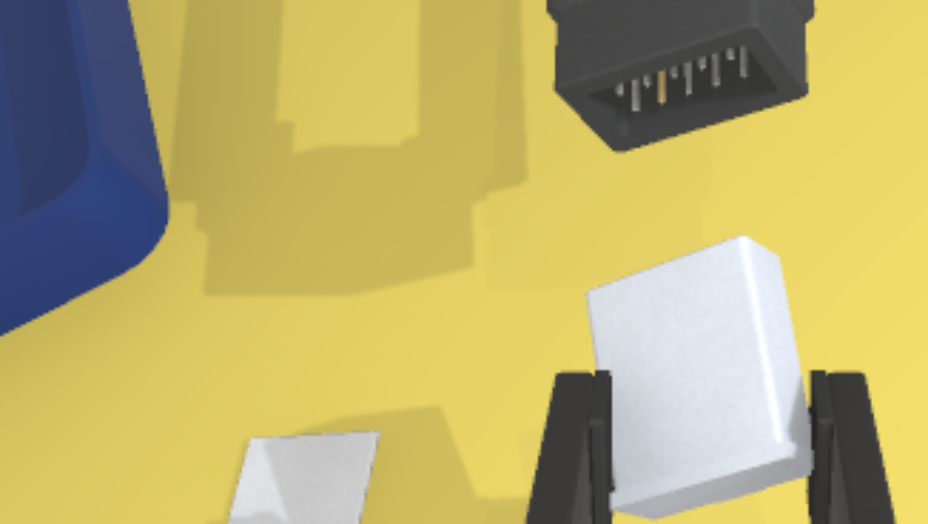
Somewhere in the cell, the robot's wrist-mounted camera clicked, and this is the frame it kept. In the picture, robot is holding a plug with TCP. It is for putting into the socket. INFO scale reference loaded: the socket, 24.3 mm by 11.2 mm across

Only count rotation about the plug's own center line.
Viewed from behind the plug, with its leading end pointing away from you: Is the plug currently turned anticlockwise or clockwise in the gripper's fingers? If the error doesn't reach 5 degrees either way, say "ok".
anticlockwise

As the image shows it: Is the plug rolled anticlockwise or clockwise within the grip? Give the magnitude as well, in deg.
anticlockwise, 28.4 degrees
